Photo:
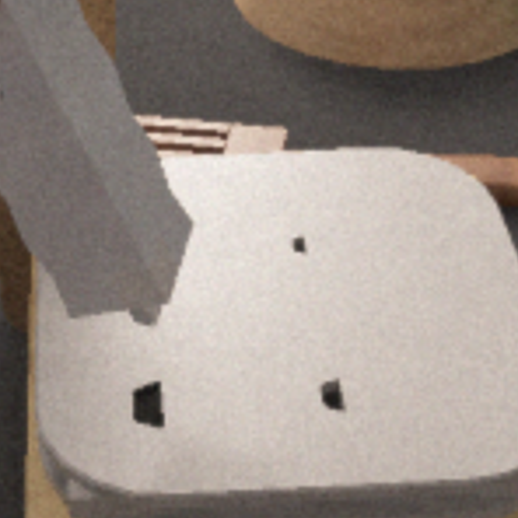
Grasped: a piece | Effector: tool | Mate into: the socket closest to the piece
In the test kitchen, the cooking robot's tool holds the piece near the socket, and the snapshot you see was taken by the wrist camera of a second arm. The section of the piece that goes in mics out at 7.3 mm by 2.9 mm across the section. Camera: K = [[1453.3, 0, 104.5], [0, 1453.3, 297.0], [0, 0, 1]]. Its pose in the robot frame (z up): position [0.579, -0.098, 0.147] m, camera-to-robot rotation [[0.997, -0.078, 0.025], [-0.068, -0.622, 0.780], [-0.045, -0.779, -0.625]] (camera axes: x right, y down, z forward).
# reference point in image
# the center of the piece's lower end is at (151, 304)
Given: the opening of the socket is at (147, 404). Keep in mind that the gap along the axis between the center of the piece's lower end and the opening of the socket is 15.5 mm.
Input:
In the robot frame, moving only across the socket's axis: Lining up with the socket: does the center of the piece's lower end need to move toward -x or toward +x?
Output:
-x
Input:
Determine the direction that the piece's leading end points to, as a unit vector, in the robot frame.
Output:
[0.37, -0.03, -0.93]
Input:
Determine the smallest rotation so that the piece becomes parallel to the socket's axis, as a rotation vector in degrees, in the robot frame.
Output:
[2, 22, 0]
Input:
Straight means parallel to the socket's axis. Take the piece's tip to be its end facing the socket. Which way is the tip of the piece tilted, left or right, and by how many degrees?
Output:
Right, 22 degrees
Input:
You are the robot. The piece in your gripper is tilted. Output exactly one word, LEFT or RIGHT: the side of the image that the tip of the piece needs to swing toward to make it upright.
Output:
LEFT
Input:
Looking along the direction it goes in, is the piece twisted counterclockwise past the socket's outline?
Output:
No.
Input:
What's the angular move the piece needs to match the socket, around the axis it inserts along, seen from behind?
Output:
17 degrees counterclockwise
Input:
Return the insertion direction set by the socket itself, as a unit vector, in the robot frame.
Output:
[0.00, 0.00, -1.00]
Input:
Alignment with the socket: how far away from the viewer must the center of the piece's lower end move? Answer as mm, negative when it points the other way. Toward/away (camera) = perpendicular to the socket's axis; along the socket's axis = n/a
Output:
1.8
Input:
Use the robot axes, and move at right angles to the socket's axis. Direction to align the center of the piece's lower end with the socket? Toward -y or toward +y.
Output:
+y
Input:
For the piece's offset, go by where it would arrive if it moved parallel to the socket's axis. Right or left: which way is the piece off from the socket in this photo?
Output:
It's off to the right.
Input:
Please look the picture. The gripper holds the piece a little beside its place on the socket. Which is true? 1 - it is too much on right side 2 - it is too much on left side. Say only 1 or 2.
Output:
1
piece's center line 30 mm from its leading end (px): (20, 67)
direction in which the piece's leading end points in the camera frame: [0.41, 0.71, 0.57]
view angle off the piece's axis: 54 degrees
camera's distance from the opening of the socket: 15.9 cm
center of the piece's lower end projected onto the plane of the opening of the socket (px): (155, 415)
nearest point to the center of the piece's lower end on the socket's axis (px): (143, 294)
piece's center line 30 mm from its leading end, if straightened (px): (143, 42)
